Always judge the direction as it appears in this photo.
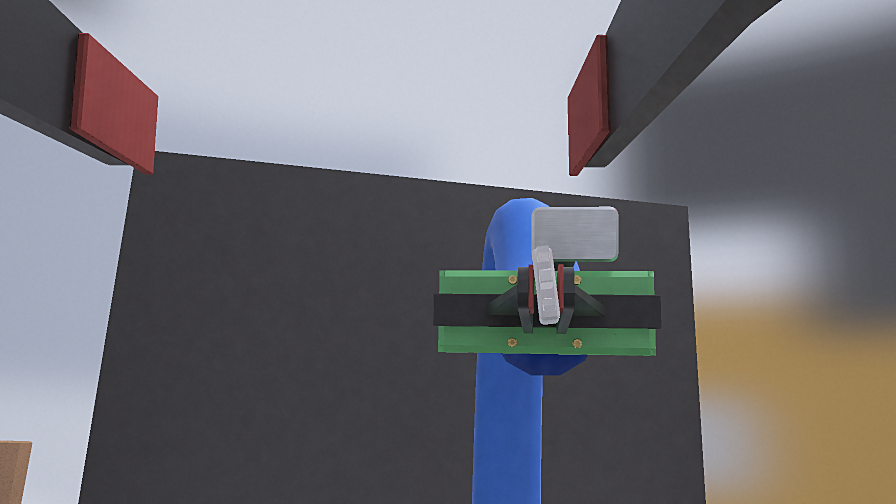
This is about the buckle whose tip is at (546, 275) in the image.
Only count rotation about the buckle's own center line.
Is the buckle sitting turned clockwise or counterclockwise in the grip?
counterclockwise
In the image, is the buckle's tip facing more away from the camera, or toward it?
toward
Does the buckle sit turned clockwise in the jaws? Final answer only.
no
